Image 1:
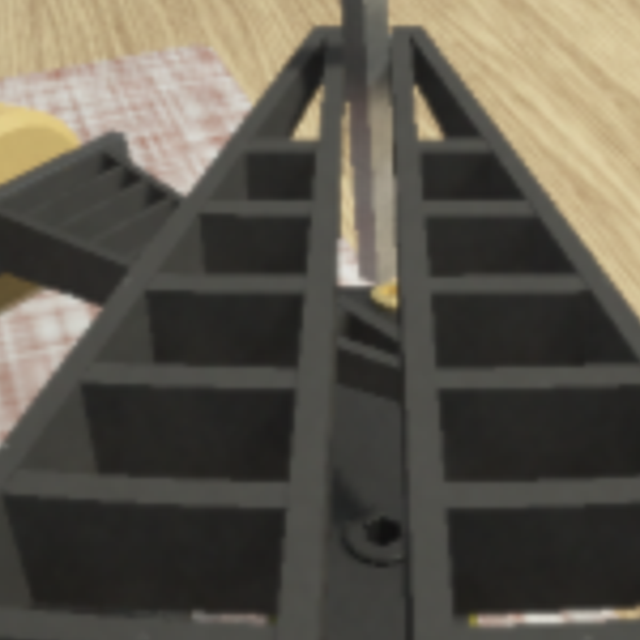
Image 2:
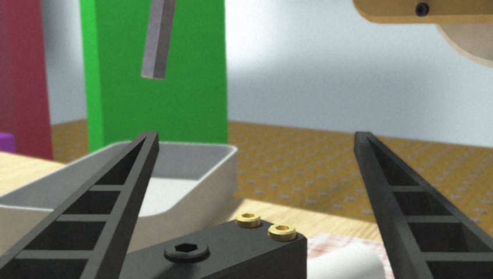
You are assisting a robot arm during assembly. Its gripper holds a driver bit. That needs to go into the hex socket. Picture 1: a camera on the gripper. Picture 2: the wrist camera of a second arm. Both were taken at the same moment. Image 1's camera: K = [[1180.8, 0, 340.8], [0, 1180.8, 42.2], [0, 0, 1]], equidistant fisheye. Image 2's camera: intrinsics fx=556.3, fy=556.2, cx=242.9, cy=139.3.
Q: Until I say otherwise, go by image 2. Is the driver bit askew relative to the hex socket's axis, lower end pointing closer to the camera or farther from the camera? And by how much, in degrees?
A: 4° closer
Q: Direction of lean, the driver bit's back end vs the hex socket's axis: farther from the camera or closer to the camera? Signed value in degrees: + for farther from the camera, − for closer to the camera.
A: 4
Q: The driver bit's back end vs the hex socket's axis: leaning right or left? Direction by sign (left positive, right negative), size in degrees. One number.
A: -11
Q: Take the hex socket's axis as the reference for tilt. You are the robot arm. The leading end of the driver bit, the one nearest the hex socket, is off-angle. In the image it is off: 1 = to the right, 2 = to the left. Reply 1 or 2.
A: 2
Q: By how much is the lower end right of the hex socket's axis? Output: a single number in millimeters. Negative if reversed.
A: -6
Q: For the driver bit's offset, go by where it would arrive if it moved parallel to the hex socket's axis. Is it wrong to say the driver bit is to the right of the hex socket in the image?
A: Yes
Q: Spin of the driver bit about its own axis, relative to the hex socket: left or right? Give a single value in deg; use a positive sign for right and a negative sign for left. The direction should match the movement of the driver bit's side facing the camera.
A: -3
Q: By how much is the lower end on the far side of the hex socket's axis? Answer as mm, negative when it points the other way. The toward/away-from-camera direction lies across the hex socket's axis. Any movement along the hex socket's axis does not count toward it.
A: -5
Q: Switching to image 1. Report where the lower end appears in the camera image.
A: [378, 271]
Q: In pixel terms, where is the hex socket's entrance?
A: [382, 530]
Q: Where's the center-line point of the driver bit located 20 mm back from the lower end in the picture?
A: [371, 147]
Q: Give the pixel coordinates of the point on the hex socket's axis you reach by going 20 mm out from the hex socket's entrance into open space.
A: [384, 427]
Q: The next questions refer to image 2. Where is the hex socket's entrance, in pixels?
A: [186, 247]
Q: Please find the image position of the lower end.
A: [152, 78]
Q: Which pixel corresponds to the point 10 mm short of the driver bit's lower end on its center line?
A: [159, 29]
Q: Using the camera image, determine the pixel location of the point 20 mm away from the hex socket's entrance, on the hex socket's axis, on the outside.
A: [183, 162]
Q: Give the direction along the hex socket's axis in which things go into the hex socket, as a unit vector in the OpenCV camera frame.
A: [0.01, 0.98, 0.20]
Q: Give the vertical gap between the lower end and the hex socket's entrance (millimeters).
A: 39
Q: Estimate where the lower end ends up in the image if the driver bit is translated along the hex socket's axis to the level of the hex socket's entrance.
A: [160, 257]
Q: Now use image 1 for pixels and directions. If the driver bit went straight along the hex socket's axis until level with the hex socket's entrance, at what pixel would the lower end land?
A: [375, 492]
